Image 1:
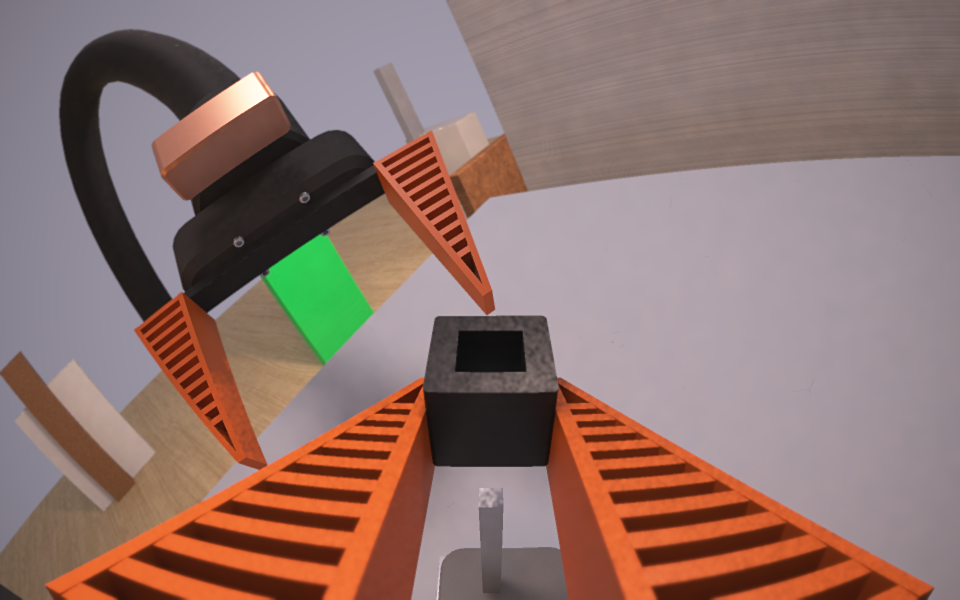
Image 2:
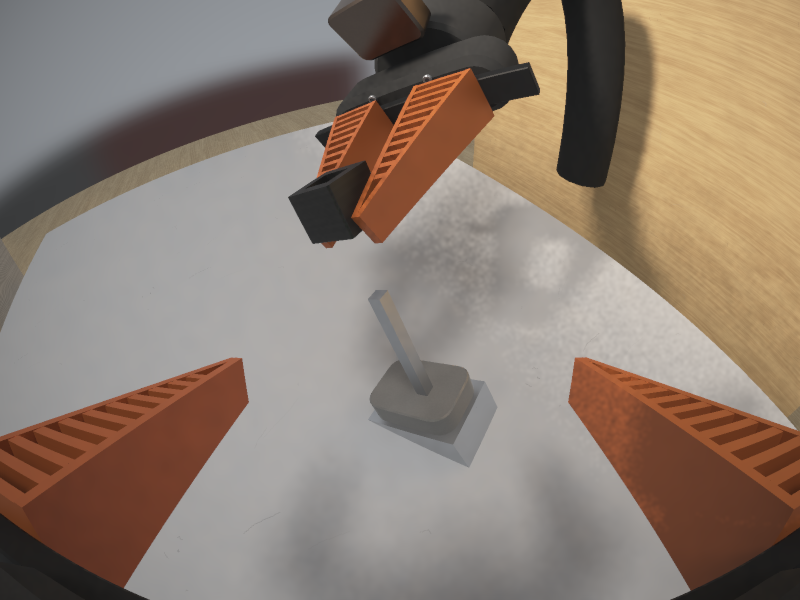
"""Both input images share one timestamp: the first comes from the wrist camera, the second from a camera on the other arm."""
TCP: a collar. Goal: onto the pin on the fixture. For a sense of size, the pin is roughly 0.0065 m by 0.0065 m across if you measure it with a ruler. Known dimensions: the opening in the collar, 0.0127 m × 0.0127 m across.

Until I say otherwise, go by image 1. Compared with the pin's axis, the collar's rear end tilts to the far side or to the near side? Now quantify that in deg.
0 degrees

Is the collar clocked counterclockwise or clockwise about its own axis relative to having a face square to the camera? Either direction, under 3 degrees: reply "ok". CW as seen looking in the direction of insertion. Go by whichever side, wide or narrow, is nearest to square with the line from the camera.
ok

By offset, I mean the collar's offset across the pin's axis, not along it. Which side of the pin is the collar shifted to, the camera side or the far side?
The camera side, 2.3 mm.
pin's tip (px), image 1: (491, 497)
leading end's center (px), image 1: (490, 425)
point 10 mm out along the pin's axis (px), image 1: (490, 476)
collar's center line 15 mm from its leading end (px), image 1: (490, 373)
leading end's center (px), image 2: (349, 226)
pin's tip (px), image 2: (377, 294)
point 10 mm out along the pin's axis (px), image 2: (368, 275)
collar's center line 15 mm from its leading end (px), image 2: (332, 192)
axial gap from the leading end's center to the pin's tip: 31.7 mm
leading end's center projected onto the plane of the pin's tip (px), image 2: (380, 291)
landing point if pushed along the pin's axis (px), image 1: (491, 504)
